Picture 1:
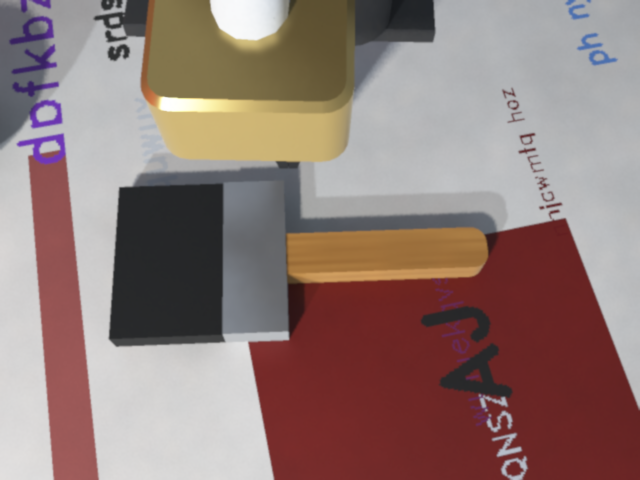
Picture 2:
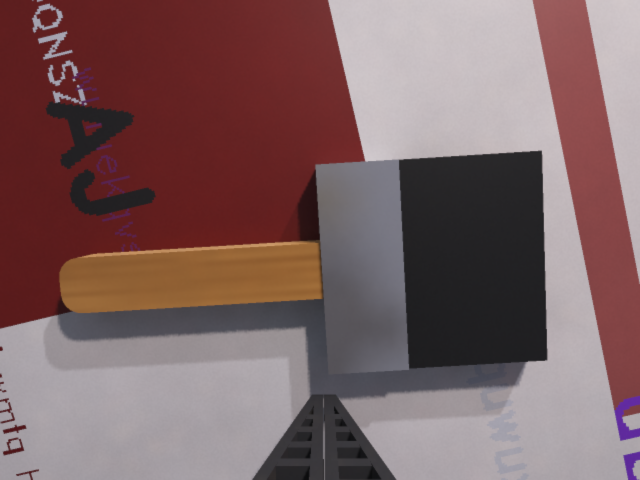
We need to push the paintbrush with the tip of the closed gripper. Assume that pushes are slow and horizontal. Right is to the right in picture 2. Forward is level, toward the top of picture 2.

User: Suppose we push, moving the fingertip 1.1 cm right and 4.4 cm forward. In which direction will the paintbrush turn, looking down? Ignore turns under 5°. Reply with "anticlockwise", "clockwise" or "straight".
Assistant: straight

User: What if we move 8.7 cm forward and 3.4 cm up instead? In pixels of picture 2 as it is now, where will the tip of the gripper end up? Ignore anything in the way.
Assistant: (324, 122)

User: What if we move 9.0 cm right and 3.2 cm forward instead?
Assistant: (596, 305)

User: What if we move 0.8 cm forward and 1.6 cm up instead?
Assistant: (323, 396)
